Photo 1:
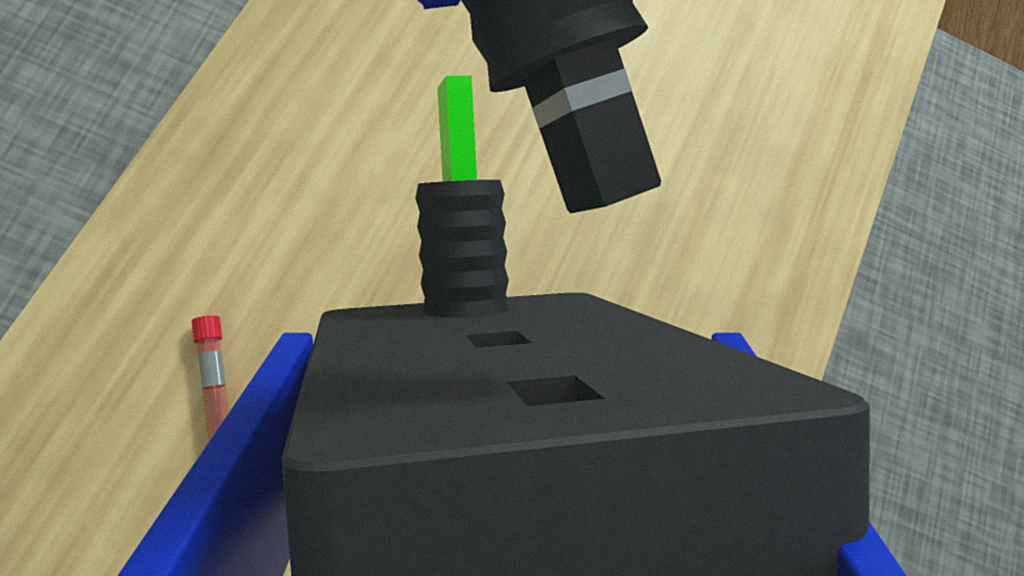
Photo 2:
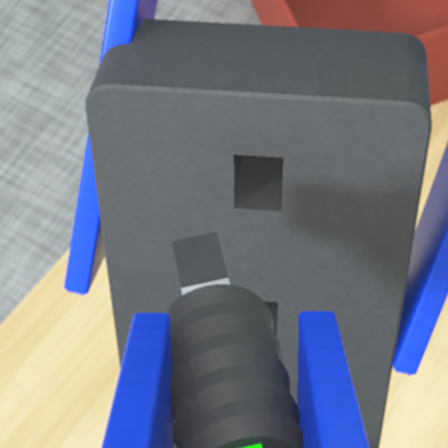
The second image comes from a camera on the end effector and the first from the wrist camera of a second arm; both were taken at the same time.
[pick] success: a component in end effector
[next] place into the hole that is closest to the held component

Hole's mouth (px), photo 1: (552, 389)
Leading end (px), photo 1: (613, 200)
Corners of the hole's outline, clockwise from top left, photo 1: (505, 381), (575, 375), (605, 398), (527, 406)
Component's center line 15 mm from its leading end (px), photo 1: (550, 13)
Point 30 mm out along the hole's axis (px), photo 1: (536, 0)
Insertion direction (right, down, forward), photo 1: [0.05, 0.99, 0.11]
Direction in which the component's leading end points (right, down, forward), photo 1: [0.33, 0.94, 0.12]
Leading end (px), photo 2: (198, 258)
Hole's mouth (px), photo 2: (258, 183)
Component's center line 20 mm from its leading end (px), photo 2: (230, 401)
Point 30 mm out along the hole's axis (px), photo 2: (232, 367)
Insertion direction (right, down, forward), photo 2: [0.08, -0.68, 0.73]
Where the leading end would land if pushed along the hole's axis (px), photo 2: (214, 177)
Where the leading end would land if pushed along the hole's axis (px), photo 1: (619, 384)

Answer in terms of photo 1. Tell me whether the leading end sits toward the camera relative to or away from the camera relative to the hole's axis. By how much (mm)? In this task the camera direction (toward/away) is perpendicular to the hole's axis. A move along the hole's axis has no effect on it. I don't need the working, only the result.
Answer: Away, 1.1 mm

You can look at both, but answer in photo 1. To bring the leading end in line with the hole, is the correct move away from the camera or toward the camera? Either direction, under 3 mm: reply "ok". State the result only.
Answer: ok

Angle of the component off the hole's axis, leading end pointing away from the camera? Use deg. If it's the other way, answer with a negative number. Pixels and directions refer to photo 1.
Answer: +2.2

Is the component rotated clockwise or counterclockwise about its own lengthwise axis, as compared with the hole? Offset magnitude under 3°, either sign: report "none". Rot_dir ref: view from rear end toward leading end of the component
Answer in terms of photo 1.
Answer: Counterclockwise

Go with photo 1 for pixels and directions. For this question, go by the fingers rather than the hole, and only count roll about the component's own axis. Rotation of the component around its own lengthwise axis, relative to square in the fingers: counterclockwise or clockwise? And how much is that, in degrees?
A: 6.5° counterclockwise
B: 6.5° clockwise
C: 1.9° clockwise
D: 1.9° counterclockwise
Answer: A

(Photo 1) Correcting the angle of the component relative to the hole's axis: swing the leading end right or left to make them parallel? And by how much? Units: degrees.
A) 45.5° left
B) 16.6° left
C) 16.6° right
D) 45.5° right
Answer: B

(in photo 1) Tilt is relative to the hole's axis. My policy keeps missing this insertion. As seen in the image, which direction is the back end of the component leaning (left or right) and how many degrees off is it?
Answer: Left, 16.6 degrees
